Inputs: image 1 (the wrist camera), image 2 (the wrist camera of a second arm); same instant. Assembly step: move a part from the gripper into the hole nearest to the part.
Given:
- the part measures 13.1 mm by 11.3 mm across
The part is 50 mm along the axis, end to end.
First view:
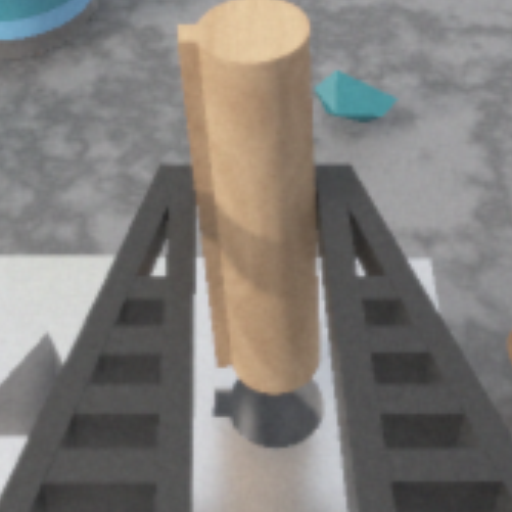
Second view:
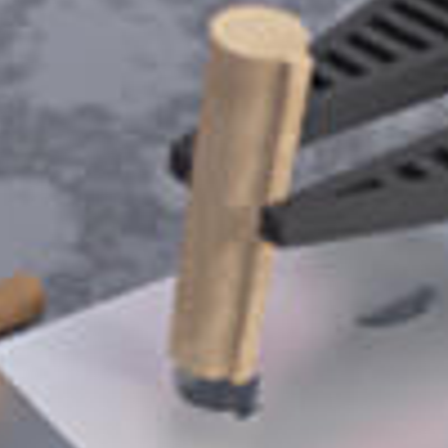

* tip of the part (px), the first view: x=275, y=354
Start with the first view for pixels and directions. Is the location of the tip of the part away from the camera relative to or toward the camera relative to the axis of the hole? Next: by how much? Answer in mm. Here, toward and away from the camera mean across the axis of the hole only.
away, 2.2 mm
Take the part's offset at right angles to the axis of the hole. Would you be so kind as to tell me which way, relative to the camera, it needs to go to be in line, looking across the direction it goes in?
Toward the camera
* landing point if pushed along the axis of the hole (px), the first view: x=275, y=388
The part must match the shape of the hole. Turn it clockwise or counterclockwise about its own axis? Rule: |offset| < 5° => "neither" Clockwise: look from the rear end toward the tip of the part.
neither
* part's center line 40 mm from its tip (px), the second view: x=248, y=103
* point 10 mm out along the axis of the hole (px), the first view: x=276, y=353
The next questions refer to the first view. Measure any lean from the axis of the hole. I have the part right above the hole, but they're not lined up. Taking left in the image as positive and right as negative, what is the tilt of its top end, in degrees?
2.7°
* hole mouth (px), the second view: x=216, y=381
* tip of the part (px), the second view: x=208, y=349
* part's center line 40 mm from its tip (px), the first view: x=258, y=106
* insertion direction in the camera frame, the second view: [-0.06, 0.78, 0.62]
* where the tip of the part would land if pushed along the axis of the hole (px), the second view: x=203, y=387
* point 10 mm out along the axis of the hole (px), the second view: x=223, y=325
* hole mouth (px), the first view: x=275, y=403
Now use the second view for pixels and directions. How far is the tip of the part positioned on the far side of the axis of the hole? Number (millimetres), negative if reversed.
-1.5
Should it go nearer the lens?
No
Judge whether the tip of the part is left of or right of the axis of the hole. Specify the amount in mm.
left, 1.6 mm
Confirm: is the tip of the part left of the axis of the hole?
yes
